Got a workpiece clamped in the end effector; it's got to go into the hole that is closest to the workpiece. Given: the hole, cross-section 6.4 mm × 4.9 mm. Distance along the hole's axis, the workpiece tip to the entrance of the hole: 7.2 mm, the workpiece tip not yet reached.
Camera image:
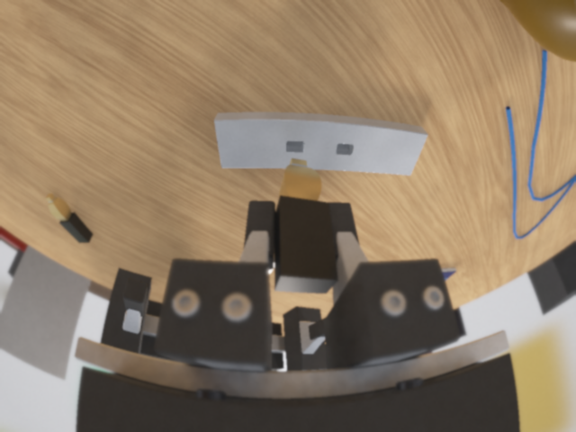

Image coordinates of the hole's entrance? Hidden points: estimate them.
(294, 147)
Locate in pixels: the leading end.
(297, 163)
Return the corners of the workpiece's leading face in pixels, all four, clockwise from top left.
(291, 157), (307, 160), (304, 169), (288, 166)
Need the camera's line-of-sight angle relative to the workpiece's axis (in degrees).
37 degrees
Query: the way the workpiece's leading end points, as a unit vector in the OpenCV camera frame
[-0.01, -0.76, 0.65]
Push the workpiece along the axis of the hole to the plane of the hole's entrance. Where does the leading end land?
(297, 152)
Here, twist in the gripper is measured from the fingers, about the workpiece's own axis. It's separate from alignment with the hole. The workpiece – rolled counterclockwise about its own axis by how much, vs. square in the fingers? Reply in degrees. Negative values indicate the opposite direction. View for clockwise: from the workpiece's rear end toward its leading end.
-10
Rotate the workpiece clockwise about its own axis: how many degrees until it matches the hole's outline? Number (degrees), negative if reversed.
-10
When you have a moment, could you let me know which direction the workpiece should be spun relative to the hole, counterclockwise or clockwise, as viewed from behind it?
Counterclockwise
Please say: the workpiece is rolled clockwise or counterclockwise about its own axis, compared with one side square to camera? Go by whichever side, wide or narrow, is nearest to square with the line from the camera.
clockwise
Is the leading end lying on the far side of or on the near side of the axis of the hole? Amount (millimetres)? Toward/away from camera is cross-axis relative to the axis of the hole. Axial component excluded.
far side, 2.3 mm
